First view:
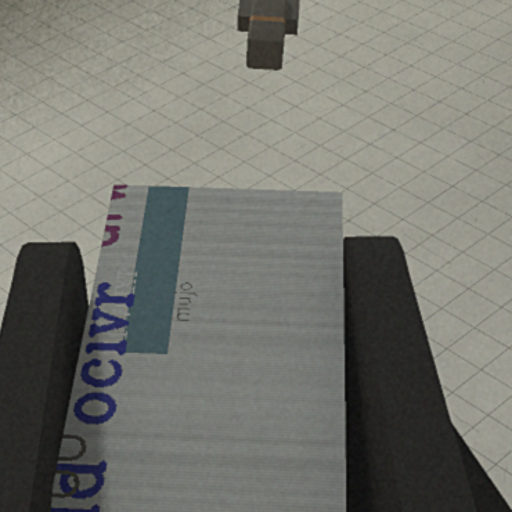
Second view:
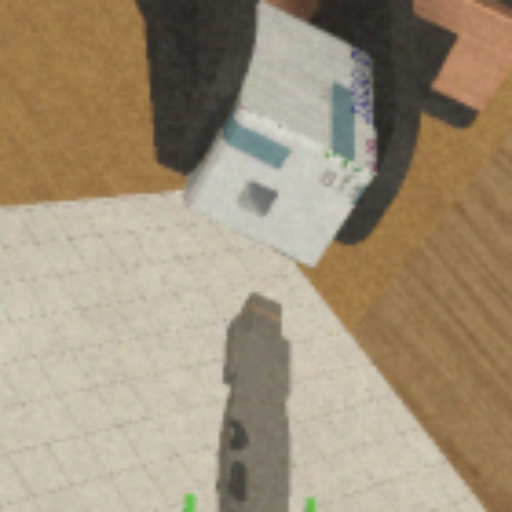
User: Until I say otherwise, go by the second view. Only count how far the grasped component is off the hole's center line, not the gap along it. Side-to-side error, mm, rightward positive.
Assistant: 1.4 mm
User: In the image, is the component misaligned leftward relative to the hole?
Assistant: No
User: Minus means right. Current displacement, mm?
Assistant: -1.4 mm
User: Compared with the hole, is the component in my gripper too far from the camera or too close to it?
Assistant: It's too close to the camera.
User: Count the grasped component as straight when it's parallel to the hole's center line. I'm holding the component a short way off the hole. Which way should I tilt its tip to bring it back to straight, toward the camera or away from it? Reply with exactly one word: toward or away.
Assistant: toward
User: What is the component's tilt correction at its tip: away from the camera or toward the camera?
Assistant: The tip needs 6° toward the camera.
